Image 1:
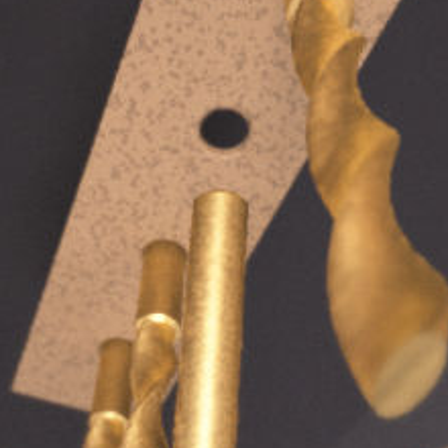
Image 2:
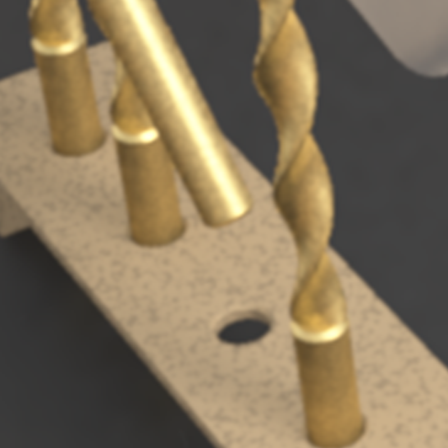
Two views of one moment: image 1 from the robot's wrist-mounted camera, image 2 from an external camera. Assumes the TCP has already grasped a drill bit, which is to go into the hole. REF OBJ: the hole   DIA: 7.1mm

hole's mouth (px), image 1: [224, 134]
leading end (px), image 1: [220, 200]
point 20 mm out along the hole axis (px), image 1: [224, 219]
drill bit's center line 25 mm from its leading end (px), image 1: [207, 403]
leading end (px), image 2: [231, 217]
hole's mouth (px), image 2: [242, 324]
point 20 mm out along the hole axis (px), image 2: [222, 198]
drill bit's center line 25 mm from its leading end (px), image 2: [139, 36]
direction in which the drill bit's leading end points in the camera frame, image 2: [0.38, 0.88, 0.30]
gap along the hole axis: 17.1 mm
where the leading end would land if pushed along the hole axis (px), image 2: [248, 324]
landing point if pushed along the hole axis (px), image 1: [221, 129]
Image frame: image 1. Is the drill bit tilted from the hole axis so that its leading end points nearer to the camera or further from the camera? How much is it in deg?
nearer, 28°
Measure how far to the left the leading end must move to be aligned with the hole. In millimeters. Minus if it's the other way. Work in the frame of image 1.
-0.4
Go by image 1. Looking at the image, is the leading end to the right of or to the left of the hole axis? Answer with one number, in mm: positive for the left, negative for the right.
+0.4
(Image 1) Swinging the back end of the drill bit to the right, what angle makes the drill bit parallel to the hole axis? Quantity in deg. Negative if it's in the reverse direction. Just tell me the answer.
+3
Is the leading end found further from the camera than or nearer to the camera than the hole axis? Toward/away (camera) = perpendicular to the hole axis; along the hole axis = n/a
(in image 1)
nearer
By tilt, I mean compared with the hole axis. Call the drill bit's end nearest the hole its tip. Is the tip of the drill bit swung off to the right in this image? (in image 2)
Yes.
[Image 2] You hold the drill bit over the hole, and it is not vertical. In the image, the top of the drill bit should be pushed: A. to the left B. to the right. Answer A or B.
B
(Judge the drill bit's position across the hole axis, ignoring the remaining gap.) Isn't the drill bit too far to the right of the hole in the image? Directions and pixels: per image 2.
Yes
